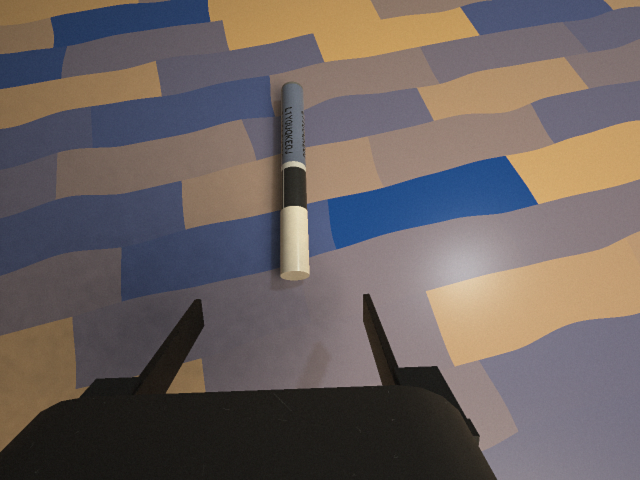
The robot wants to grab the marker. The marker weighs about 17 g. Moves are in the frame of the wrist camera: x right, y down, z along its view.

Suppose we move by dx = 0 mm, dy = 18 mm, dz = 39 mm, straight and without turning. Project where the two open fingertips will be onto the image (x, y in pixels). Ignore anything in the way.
(225, 329) and (353, 325)

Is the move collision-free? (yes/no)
no

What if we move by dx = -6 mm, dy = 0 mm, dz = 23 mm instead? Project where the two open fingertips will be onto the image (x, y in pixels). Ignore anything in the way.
(205, 303) and (345, 298)

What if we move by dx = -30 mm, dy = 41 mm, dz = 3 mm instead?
(140, 399) and (298, 393)

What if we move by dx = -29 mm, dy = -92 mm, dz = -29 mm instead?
(100, 82) and (295, 78)

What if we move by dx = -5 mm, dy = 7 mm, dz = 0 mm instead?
(193, 328) and (352, 323)
